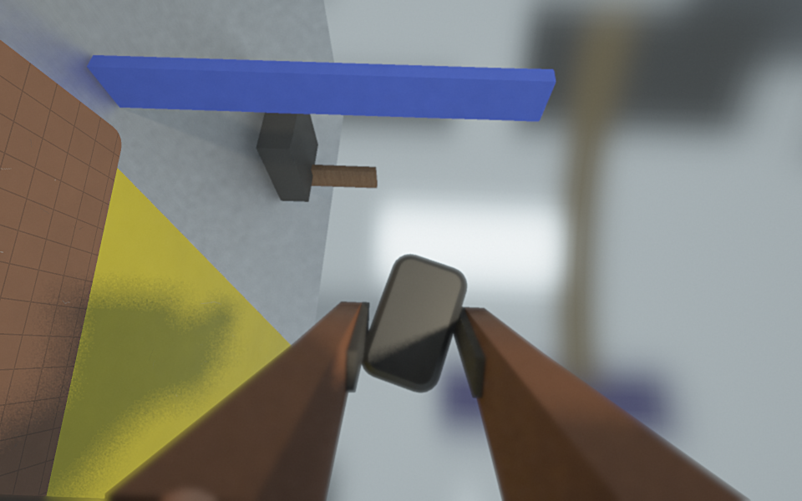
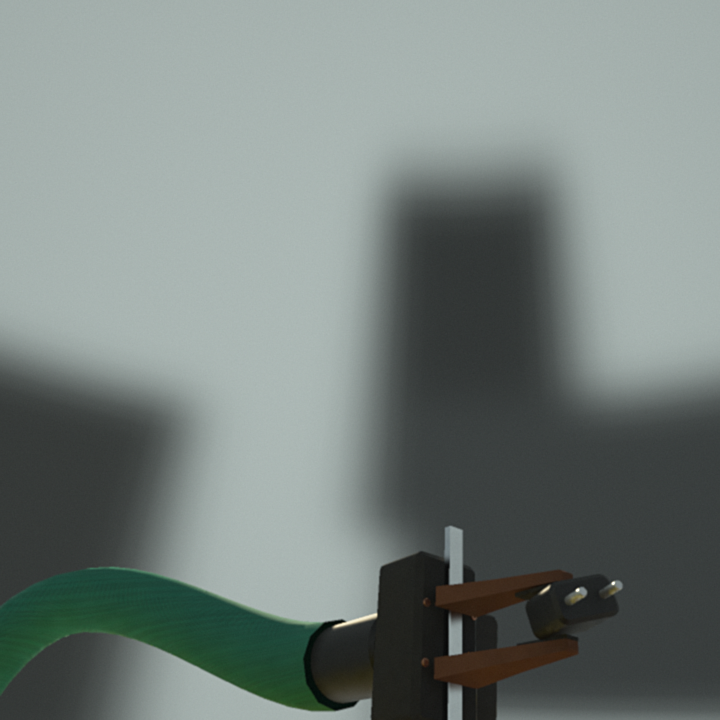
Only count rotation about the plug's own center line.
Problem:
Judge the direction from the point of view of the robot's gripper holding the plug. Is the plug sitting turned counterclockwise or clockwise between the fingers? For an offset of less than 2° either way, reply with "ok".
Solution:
Clockwise
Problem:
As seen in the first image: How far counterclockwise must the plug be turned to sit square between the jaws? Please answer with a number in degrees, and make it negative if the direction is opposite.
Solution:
17
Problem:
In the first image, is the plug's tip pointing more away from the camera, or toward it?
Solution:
Away
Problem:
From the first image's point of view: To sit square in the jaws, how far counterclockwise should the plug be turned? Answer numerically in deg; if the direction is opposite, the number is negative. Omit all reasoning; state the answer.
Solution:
17
